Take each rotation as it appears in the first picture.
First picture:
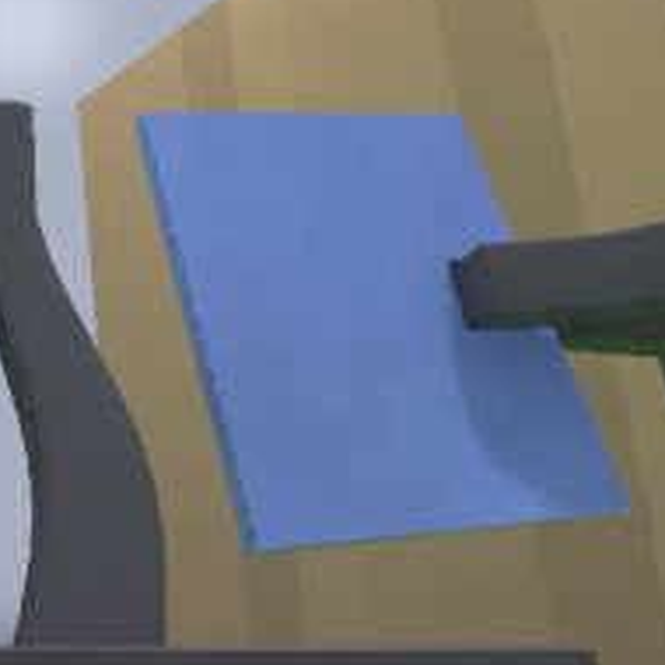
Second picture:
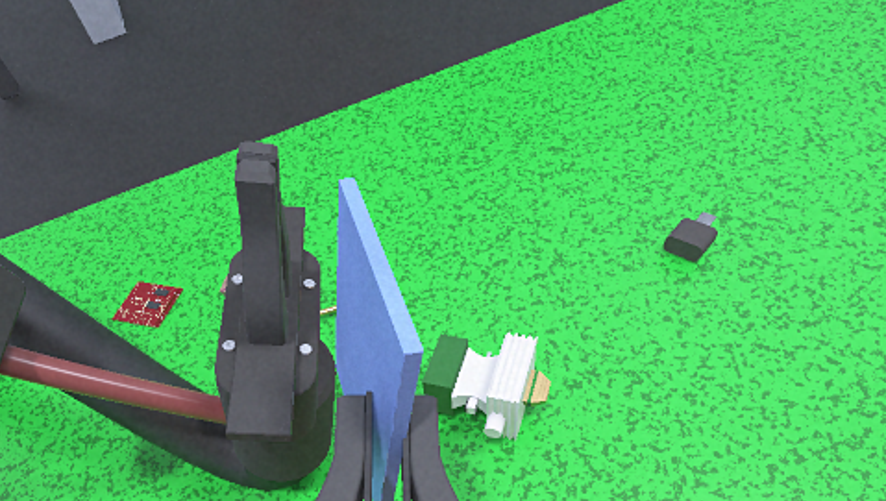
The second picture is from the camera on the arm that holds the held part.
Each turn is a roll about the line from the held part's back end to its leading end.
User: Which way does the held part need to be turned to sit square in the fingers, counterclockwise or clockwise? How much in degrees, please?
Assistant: 5° clockwise

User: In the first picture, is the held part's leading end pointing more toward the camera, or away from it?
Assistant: Toward
